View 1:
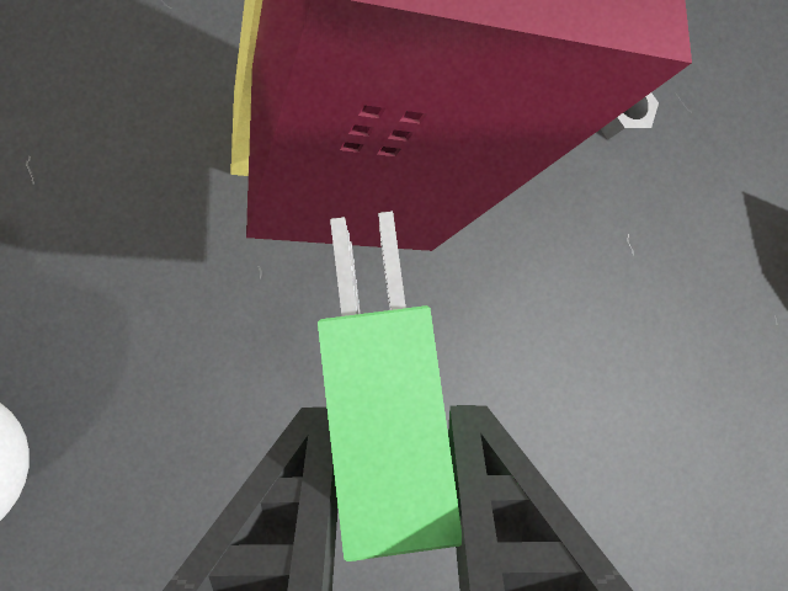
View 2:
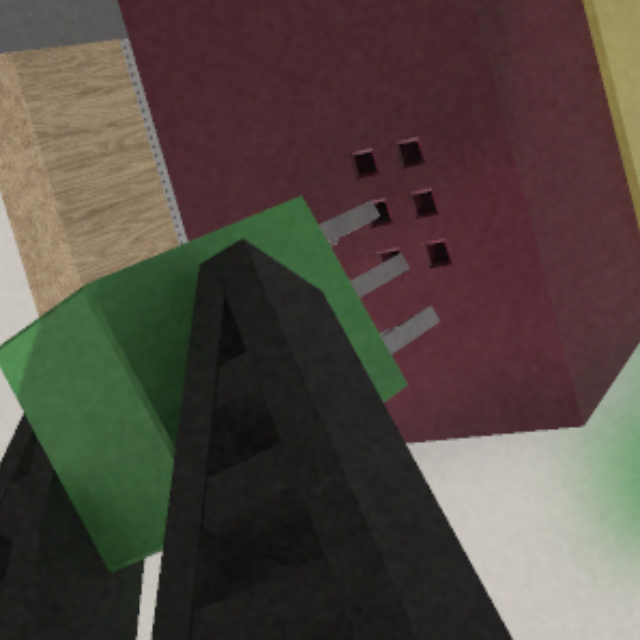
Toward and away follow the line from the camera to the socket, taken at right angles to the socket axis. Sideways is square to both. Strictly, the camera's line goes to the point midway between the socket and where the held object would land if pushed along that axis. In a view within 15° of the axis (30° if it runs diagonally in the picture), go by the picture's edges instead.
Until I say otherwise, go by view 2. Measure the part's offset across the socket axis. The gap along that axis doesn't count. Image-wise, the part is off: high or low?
Low

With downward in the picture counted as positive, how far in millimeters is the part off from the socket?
+4 mm

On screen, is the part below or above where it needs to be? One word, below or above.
below

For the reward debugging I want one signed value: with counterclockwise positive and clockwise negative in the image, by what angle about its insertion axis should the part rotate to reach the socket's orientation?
-17°

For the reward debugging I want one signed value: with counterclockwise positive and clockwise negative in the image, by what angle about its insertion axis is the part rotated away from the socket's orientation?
17°

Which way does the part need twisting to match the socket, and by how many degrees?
Clockwise, 17°

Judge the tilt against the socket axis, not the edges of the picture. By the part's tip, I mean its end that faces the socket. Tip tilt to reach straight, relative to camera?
7° away from the camera.

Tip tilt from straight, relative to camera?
7° toward the camera.

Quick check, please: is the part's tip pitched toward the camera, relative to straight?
Yes

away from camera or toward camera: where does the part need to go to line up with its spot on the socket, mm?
away from camera, 2 mm
